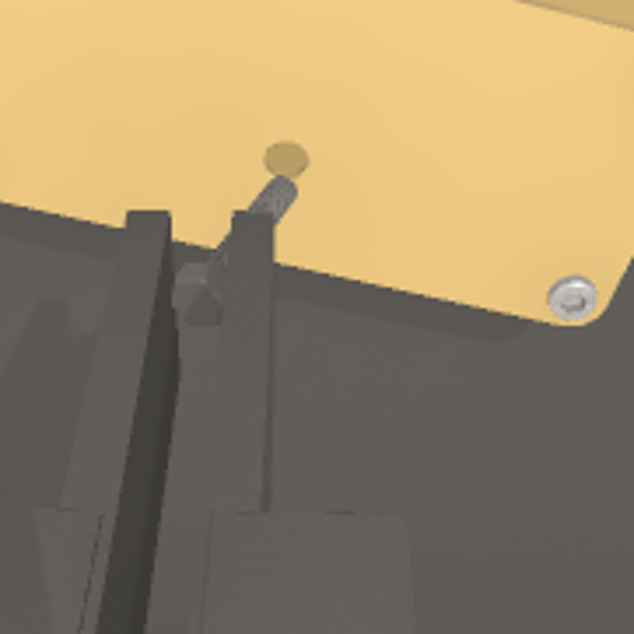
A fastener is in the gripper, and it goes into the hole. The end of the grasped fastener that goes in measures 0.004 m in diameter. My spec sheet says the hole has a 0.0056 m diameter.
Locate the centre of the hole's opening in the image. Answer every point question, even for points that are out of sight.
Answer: [286, 161]
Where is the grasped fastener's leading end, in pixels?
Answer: [283, 188]
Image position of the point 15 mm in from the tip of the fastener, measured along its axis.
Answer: [233, 254]
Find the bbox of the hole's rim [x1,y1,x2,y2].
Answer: [264, 143, 307, 179]
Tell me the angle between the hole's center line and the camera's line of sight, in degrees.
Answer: 30
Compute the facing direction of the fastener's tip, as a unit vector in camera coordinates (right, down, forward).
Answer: [0.38, -0.55, 0.74]
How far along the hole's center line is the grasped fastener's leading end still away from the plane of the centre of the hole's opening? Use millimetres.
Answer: 12.4 mm
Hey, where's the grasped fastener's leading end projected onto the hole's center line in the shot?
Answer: [284, 213]
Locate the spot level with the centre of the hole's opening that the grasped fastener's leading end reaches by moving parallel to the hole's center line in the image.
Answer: [285, 138]
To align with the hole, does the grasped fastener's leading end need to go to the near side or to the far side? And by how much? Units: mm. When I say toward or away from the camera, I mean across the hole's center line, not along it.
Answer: 3.5 mm to the far side
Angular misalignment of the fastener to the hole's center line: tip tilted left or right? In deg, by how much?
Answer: 20 degrees right
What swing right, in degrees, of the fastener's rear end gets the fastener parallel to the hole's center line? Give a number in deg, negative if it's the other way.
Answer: +20
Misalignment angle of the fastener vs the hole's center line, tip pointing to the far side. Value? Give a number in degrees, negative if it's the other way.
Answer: -1
